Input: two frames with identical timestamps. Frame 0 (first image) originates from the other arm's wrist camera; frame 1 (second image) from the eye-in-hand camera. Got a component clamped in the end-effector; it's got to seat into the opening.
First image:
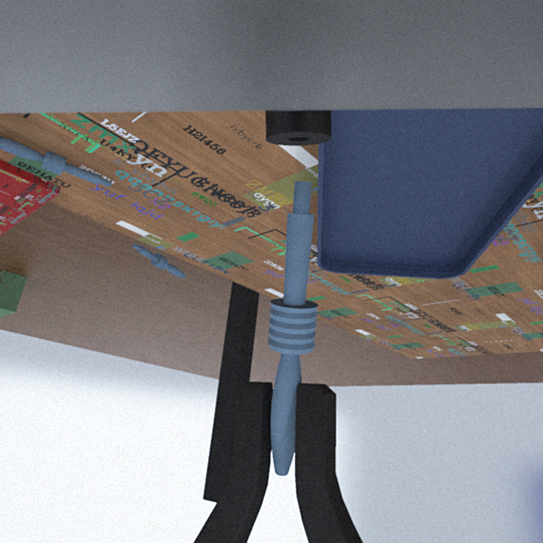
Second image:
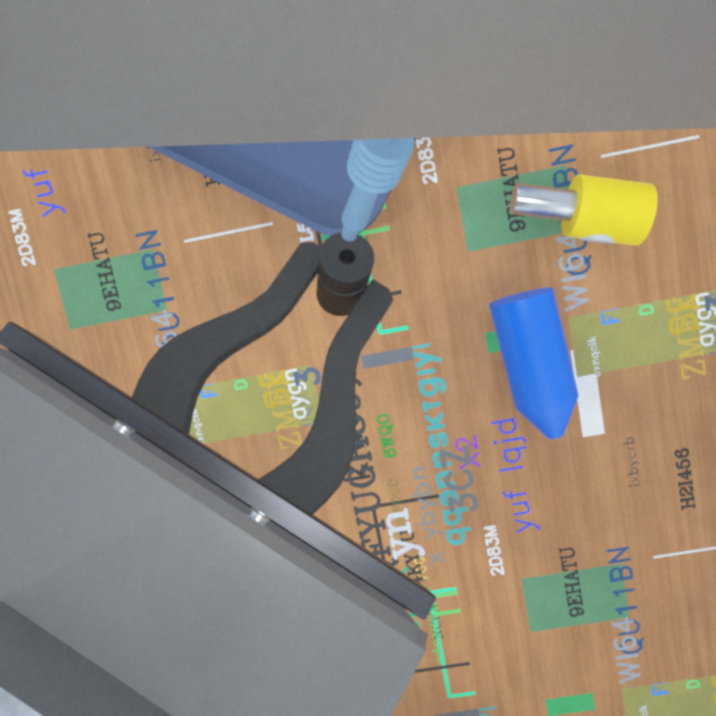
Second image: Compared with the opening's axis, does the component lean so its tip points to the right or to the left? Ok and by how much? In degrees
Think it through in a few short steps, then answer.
Tip at (348, 234)
30 mm back along its center line: (378, 157)
If it were straight, that would be at (362, 158)
The difference has a component of 15.6 px to the right
At about 5.4 px/mm, that's 15.6 / 5.4 = 2.9 mm
Its tail end leans asin(2.9 / 30) = 6° that way, so its tip points to the left
So: 6° left
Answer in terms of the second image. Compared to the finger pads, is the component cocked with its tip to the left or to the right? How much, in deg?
14° left
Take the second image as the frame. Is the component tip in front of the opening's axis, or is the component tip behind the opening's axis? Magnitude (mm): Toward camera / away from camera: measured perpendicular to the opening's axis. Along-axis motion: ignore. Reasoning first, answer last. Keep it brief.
The second image: tip at (348, 234), opening at (347, 256)
The first image: tip at (303, 181), opening at (298, 139)
Let g be the gap along the axis, d the offset away from the second image's camera, and s the offset to the right in the second image
s ≈ -0.5 mm
In the second image it looks 5.1 mm out along the axis: 0.44 g + 0.9 d = 5.1
In the first image it looks 8.7 mm out along the axis: 0.98 g + 0.19 d + 0.07 s = 8.7
Solving: g = 8.6 mm, d = 1.4 mm
So: 1.4 mm behind
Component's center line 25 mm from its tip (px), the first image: (294, 296)
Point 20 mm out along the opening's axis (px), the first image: (299, 235)
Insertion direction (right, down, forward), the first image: [-0.01, -1.00, -0.07]
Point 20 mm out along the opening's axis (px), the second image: (354, 216)
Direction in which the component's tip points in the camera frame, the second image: [-0.20, 0.29, 0.94]
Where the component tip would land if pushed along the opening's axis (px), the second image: (345, 251)
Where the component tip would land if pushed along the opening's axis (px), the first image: (302, 140)
